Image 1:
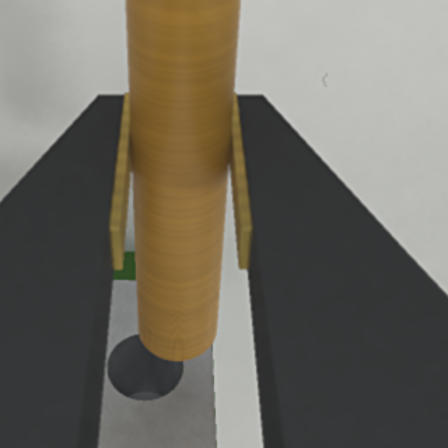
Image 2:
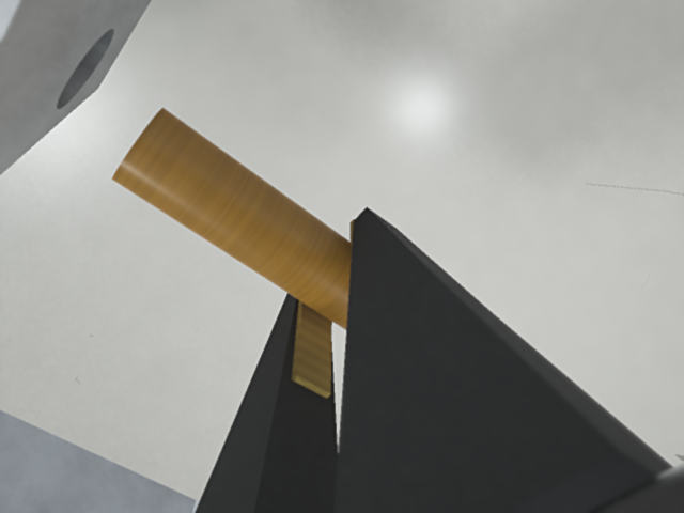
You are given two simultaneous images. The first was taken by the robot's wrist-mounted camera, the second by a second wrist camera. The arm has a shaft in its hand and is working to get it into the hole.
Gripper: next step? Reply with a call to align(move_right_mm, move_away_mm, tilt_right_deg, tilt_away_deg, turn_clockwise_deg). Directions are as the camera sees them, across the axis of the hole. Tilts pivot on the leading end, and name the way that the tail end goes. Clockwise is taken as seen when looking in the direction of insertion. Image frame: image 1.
align(-6.1, -0.3, 1, 2, 0)
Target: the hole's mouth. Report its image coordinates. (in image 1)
(145, 365)
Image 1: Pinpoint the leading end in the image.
(177, 325)
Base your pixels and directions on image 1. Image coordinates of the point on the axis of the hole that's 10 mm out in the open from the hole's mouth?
(145, 333)
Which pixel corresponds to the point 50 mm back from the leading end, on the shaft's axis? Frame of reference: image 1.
(181, 118)
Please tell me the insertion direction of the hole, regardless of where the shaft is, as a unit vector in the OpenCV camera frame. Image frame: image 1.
[-0.03, 0.82, 0.58]
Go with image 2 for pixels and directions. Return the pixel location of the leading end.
(137, 143)
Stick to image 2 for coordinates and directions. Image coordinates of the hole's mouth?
(85, 69)
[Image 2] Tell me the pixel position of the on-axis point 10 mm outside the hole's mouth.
(143, 109)
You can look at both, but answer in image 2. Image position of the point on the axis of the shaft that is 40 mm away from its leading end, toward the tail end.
(321, 268)
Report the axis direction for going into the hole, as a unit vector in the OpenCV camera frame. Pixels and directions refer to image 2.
[-0.76, -0.53, -0.37]
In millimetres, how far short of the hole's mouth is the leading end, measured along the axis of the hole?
12.2 mm
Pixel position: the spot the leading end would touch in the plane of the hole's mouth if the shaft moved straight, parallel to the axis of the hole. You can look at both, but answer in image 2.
(69, 97)
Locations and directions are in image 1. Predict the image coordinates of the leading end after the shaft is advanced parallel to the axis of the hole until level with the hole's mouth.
(176, 364)
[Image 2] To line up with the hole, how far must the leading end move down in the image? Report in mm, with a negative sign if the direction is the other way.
-5.2
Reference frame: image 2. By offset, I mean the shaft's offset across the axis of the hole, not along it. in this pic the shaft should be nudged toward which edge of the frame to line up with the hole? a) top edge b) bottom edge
a
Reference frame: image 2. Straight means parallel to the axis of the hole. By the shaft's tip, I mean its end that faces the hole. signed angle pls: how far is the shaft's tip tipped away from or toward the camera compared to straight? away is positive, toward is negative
+2°
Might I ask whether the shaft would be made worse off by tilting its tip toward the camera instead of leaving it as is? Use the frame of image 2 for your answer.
No
